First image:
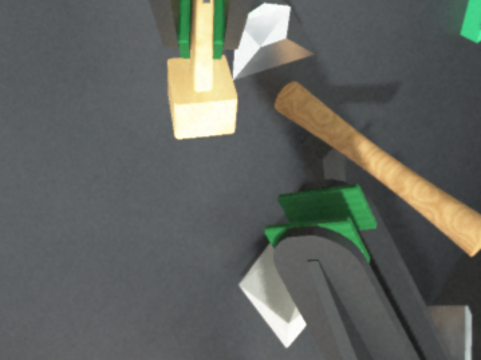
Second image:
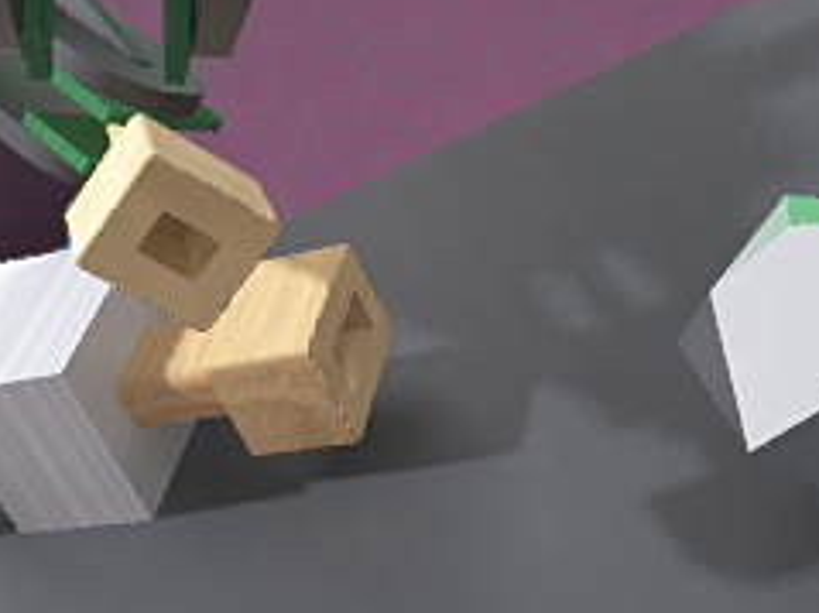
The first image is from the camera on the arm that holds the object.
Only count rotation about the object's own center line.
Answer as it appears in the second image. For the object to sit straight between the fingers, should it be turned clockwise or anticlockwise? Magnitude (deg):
10 degrees anticlockwise
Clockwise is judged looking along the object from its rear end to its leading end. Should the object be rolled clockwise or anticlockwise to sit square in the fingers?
Clockwise
